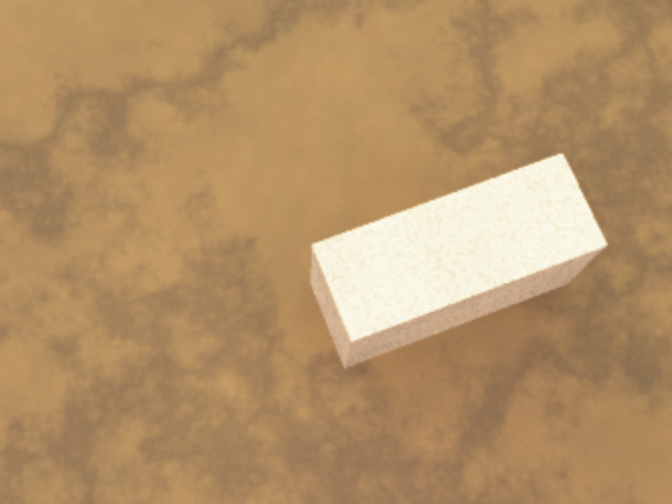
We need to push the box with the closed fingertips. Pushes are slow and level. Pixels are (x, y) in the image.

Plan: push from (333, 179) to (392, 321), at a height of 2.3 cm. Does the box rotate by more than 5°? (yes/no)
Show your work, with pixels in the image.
In the image, it goes mostly down.
The center of mass is at (448, 265).
The push's line passes left of the center of mass.
Pushing down, left of the center of mass, turns it counterclockwise.
Answer: yes
